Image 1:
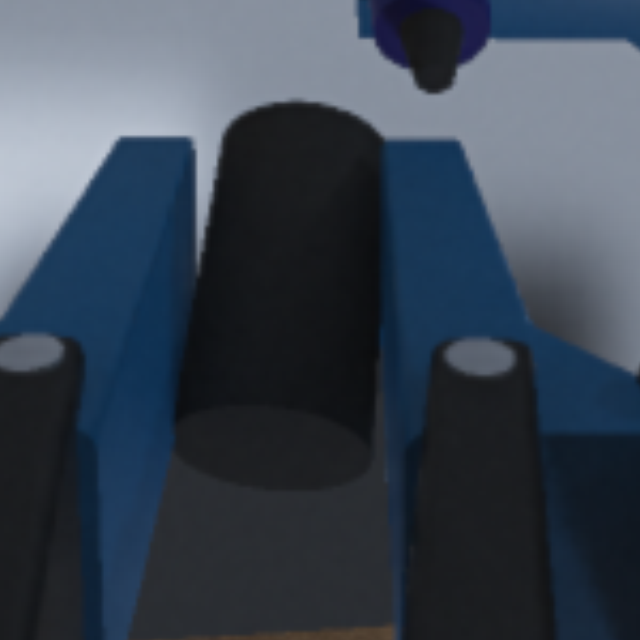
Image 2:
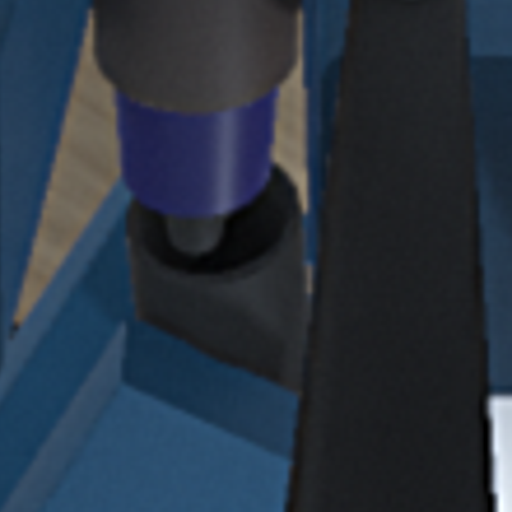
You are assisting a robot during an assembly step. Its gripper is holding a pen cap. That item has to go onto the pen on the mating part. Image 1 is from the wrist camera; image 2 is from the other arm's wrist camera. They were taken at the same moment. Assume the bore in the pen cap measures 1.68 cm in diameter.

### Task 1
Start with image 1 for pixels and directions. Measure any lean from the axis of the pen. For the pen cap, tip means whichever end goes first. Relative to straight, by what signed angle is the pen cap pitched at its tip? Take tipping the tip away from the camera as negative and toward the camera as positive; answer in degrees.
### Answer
+5°
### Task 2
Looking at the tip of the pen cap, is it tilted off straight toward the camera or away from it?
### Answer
Toward
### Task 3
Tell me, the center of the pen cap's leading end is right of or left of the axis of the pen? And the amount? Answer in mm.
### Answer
left, 15 mm
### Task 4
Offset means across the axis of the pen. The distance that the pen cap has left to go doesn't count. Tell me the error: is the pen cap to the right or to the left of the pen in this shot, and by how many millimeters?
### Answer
To the left, 15 millimeters
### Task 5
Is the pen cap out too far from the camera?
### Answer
Yes
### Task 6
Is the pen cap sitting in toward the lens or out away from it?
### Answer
out
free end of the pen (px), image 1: (434, 79)
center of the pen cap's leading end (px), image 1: (306, 151)
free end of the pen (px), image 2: (195, 234)
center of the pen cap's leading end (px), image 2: (213, 210)
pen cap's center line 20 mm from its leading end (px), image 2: (227, 356)
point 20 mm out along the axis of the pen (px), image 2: (192, 410)
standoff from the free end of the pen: 10 mm
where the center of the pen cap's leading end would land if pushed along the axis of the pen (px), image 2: (214, 131)
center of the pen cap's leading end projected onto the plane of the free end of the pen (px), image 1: (308, 87)
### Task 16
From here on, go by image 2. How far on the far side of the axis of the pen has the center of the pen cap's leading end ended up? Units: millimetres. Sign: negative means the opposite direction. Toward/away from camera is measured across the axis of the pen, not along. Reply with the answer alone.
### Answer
15
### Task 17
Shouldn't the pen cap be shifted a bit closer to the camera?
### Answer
Yes
